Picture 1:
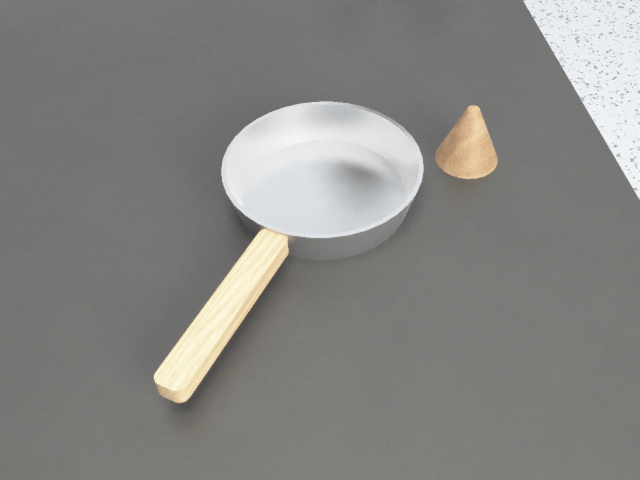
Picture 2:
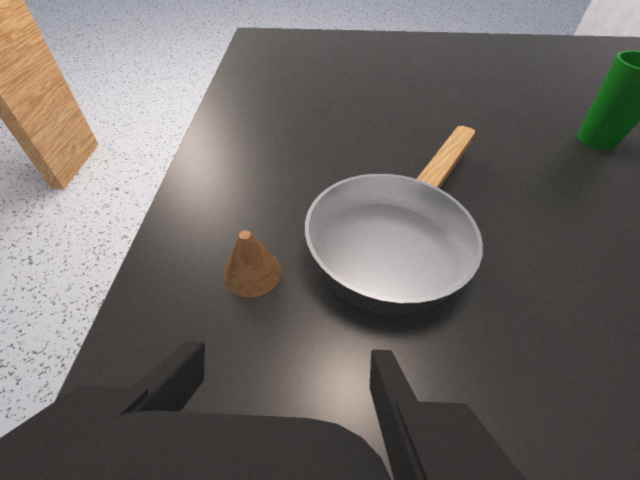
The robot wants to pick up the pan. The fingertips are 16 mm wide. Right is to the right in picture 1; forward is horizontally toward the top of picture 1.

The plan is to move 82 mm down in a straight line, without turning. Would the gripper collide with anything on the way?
No
